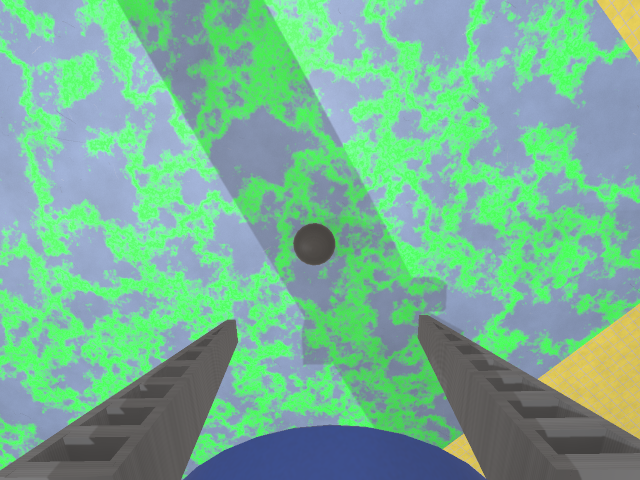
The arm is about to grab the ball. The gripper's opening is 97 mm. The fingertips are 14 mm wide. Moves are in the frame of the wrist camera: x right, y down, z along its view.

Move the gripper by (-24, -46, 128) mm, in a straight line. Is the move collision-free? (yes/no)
yes
